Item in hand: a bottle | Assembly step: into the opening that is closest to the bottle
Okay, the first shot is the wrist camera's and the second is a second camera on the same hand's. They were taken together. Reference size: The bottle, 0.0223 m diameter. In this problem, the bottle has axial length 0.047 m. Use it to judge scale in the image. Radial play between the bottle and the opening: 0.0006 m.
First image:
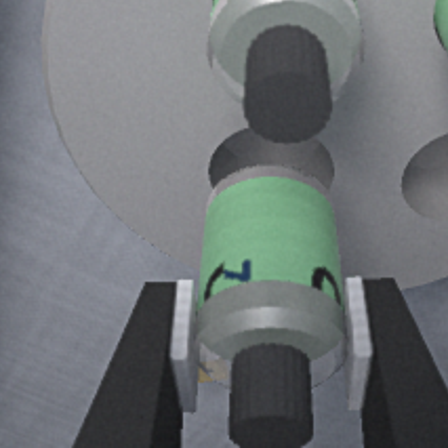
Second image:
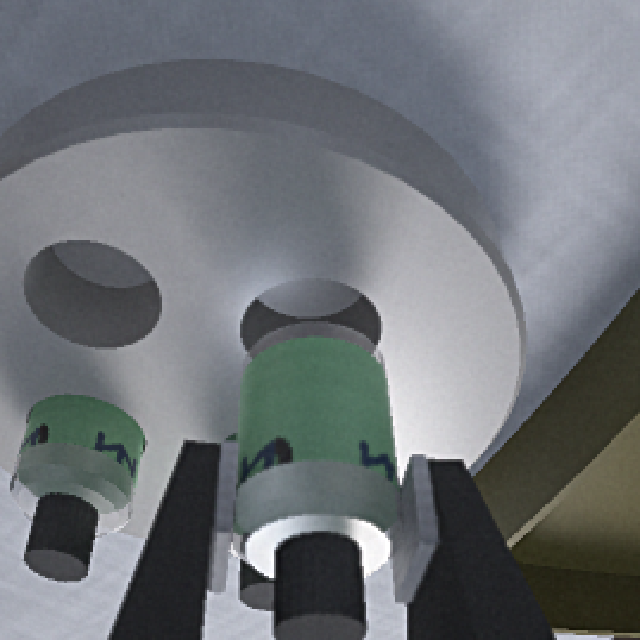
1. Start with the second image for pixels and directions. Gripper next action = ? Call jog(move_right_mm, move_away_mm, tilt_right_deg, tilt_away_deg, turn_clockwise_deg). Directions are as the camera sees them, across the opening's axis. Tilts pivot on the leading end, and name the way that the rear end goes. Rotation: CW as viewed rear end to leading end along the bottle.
jog(-0.3, 0.5, 0, 0, 0)
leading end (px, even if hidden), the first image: [270, 205]
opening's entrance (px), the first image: [271, 174]
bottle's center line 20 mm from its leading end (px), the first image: [270, 289]
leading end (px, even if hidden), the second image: [313, 364]
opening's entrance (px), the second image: [311, 332]
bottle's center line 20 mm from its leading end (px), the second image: [316, 464]
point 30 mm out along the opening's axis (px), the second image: [315, 476]
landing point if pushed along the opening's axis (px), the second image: [312, 330]
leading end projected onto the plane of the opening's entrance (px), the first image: [270, 176]
